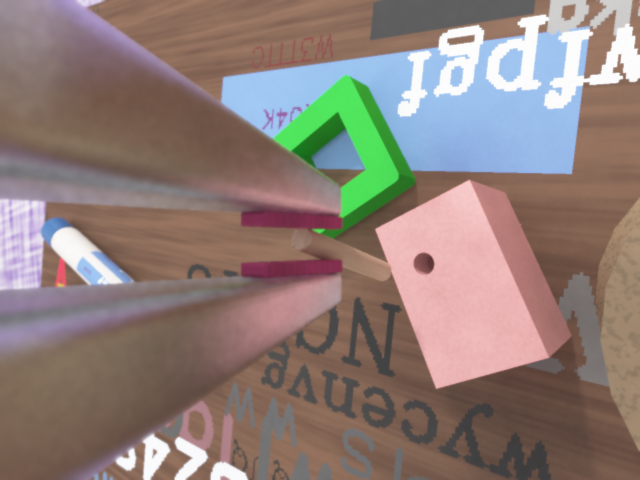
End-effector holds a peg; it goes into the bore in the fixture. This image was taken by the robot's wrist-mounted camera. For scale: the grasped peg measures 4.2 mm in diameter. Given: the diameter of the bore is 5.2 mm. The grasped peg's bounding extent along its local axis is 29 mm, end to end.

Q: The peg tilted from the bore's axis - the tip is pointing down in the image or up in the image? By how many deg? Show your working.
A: Tip at (383, 271)
20 mm back along its center line: (332, 251)
If it were straight, that would be at (330, 275)
The difference has a component of 24.6 px up in the image
At about 5.52 px/mm, that's 24.6 / 5.52 = 4.5 mm
Its tail end leans asin(4.5 / 20) = 13° that way, so its tip points down in the image
So: down, 13°

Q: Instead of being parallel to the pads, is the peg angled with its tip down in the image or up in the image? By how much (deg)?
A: down, 13°

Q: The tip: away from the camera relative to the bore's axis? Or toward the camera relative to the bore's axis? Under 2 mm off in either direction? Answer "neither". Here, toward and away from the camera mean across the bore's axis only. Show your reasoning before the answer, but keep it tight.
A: Tip at (383, 271), bore at (423, 263)
Gap along the axis ≈ 10.9 mm
Pushed straight in, it lands at (405, 269)
Its miss has a component of 18.3 px away from the camera
Scale that way ≈ 3.98 px/mm
Offset = 18.3 / 3.98 = 4.6 mm
So: away
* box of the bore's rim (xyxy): [413, 252, 434, 275]
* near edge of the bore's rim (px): (434, 263)
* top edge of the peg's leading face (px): (383, 262)
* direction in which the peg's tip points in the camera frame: [0.56, 0.23, 0.79]
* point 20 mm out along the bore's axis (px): (381, 266)
